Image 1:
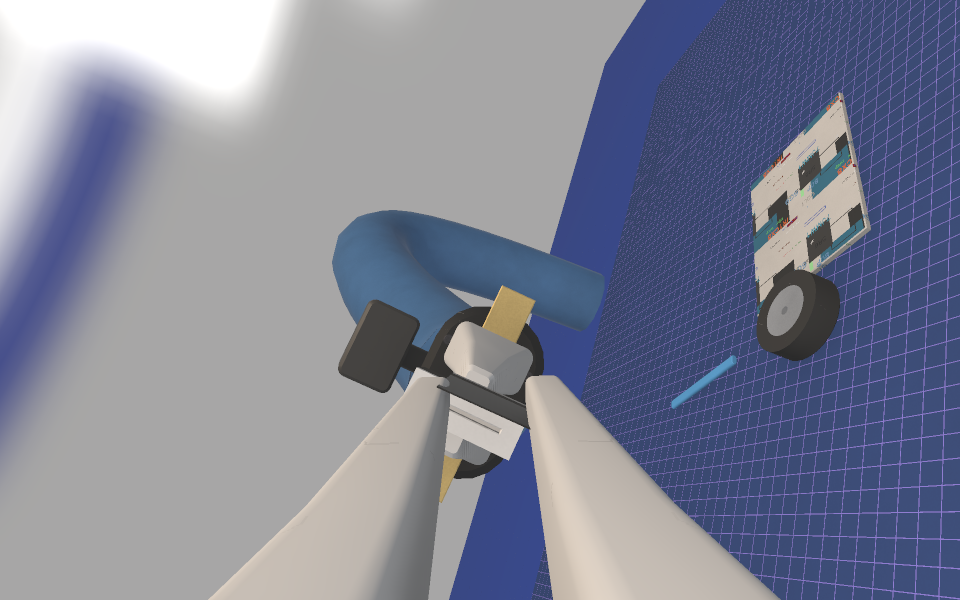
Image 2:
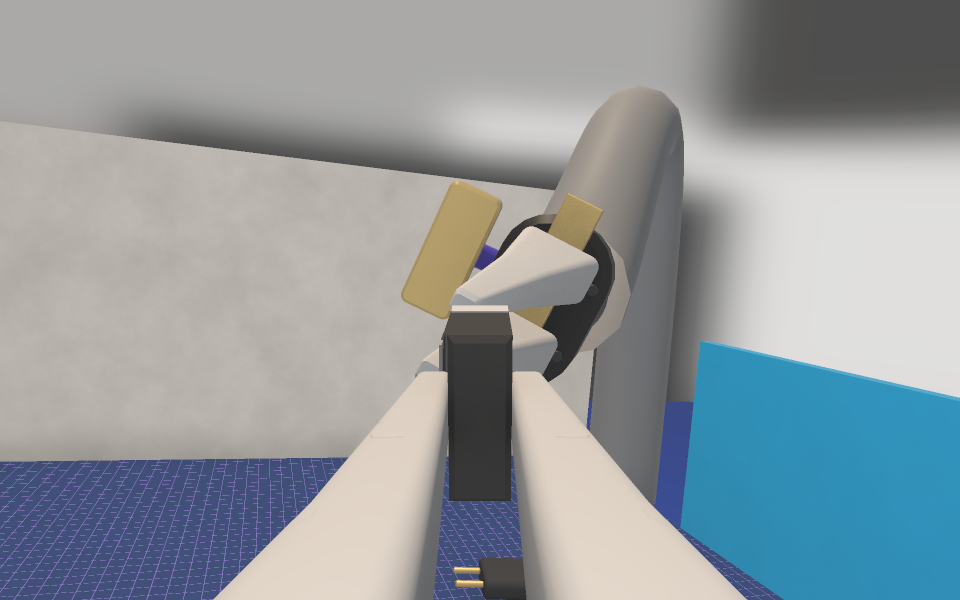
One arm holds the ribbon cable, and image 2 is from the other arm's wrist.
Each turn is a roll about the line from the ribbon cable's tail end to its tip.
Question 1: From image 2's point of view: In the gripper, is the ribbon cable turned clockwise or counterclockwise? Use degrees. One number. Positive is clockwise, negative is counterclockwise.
-25

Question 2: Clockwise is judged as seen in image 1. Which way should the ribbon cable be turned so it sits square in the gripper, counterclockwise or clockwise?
Counterclockwise

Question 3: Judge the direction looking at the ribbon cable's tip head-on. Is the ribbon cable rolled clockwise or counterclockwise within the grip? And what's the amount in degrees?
25 deg counterclockwise
